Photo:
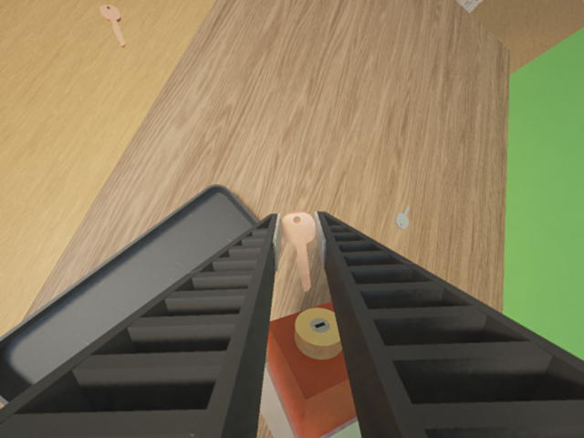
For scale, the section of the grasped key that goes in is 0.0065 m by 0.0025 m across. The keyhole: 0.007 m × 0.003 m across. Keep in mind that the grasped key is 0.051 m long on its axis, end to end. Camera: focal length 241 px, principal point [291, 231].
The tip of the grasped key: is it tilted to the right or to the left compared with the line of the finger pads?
right

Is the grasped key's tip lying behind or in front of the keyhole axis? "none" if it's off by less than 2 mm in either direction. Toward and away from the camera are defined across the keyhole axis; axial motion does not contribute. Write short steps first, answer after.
Tip at [305, 290], keyhole at [320, 325]
Gap along the axis ≈ 22.6 mm
Pushed straight in, it lands at [304, 318]
Its miss has a component of 4.8 px away from the viewer
Scale that way ≈ 1.16 px/mm
Offset = 4.8 / 1.16 = 4.1 mm
Answer: behind

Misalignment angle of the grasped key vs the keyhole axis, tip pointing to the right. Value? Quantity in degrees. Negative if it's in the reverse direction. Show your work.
Tip at [305, 290]
50 mm back along its center line: [296, 213]
If it were straight, that would be at [309, 213]
The difference has a component of 13.1 px to the left
At about 1.88 px/mm, that's 13.1 / 1.88 = 7.0 mm
Its rear end leans asin(7.0 / 50) = 8° that way, so its tip points to the right
Answer: +8

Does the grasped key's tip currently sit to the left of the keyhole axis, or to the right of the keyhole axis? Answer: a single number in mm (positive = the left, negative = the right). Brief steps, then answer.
Tip at [305, 290], keyhole at [320, 325]
Gap along the axis ≈ 22.6 mm
Pushed straight in, it lands at [304, 318]
Its miss has a component of 16.0 px to the left
Scale that way ≈ 1.57 px/mm
Offset = 16.0 / 1.57 = 10.2 mm
Answer: +10.2

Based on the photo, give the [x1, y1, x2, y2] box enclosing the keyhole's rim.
[313, 321, 326, 328]

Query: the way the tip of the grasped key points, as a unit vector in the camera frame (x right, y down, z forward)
[0.12, 0.91, 0.40]

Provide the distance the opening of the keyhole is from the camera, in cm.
16.4 cm
